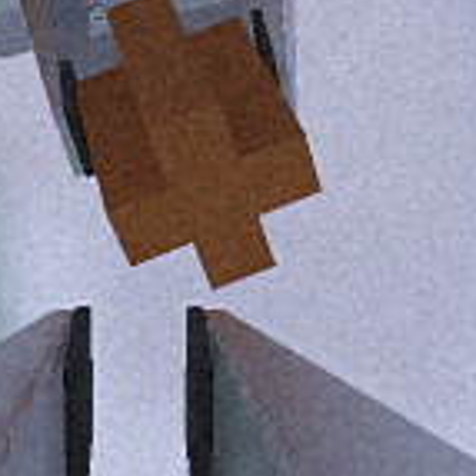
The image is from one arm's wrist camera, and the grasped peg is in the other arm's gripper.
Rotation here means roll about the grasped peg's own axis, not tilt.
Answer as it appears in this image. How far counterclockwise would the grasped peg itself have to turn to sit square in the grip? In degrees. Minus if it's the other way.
-6
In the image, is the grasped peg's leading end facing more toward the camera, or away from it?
toward
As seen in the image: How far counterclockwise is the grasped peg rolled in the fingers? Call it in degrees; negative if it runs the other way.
+6
